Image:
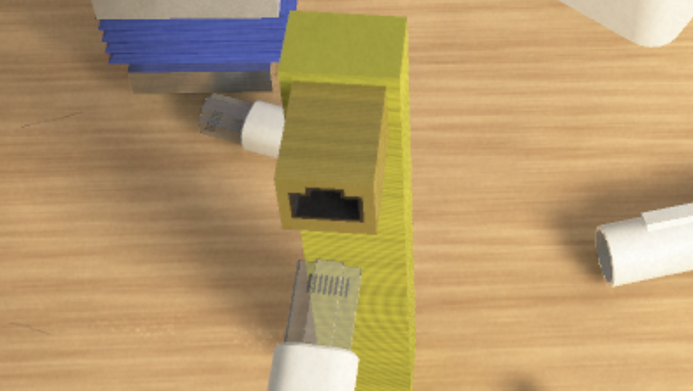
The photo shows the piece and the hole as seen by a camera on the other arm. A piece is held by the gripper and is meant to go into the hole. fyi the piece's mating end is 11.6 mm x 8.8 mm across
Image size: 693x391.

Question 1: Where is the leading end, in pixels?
[330, 268]
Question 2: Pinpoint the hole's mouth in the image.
[326, 207]
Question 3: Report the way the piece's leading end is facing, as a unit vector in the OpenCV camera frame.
[0.10, -0.85, 0.51]
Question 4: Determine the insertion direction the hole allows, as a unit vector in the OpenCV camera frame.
[0.06, -0.71, 0.70]
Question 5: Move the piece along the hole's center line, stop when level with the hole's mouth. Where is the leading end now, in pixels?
[338, 214]
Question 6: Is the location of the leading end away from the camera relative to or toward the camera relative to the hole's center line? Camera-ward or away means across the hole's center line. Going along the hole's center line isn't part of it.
away
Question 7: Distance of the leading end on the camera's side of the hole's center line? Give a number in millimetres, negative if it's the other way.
-1.9
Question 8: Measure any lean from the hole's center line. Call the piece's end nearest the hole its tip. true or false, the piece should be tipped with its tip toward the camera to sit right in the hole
false
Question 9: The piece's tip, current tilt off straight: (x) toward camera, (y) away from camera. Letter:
x
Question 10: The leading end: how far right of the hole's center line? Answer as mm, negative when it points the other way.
+2.3
